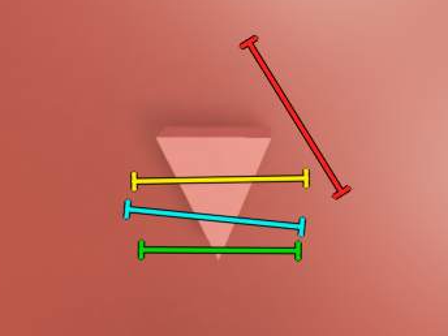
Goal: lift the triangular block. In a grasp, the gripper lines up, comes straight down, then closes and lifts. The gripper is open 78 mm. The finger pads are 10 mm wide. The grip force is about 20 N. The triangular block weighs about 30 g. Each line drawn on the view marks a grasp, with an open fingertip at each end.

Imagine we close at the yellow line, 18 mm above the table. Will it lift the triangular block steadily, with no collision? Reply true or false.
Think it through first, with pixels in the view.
Open fingertips: (134, 181) and (306, 178)
Way in: clear.
The fingers overlap it by 5 mm from their tips.
Width at the pads: 35 mm
Once gripped, the pads press on it about 25° from head-on.
Weight: about 30 g
Center of mass: (217, 173), 1 mm horizontally from the middle of where it's gripped
The pads can hold that.
Answer: true
